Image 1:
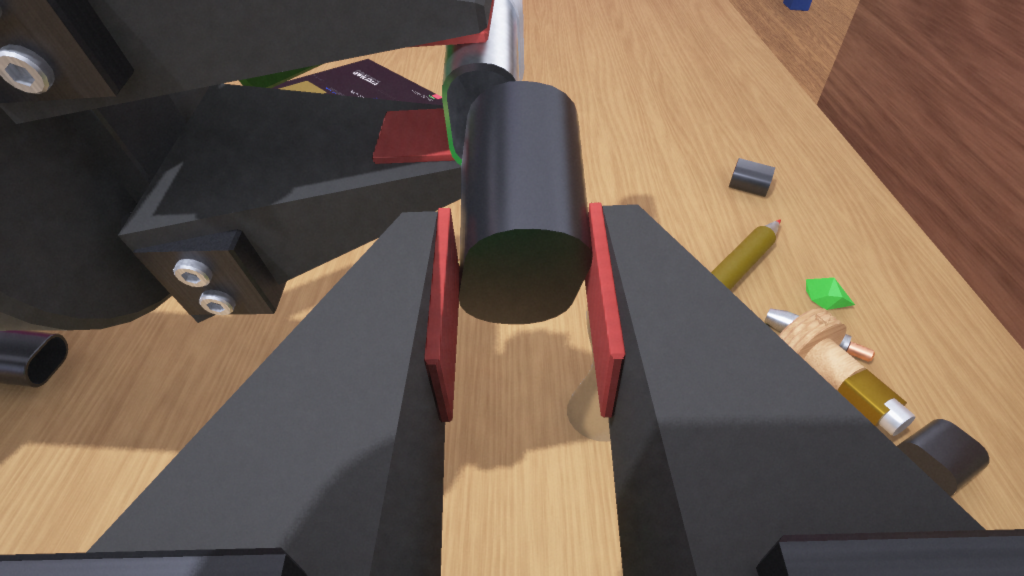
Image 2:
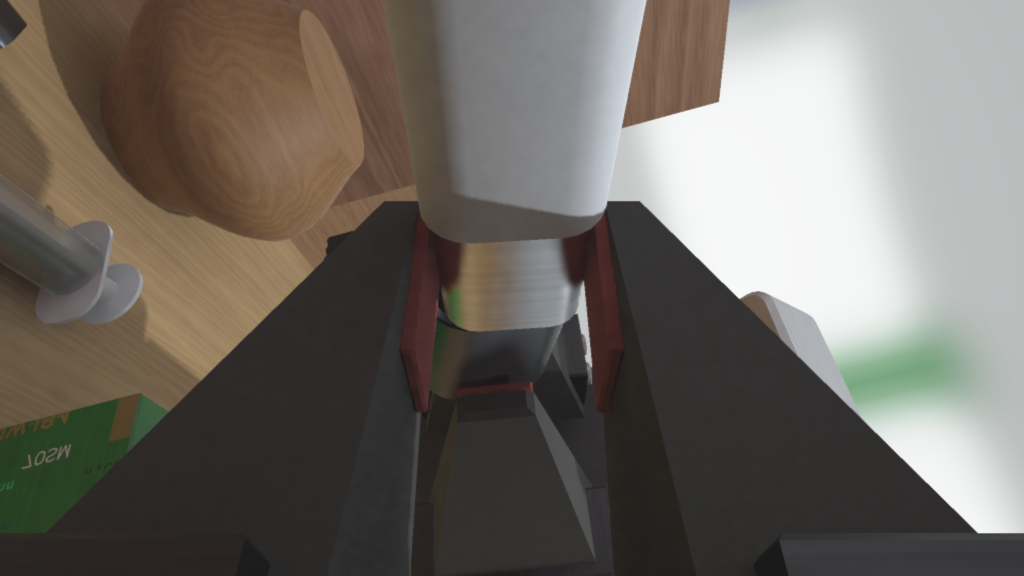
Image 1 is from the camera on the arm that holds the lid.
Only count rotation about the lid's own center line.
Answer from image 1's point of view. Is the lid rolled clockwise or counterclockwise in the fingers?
Clockwise
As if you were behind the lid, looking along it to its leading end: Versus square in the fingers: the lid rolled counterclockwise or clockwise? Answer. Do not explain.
Clockwise
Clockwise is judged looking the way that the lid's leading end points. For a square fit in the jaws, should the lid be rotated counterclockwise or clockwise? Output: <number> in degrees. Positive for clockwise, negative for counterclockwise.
-10.3
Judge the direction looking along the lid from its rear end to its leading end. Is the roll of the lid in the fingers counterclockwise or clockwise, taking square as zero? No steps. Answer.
Clockwise
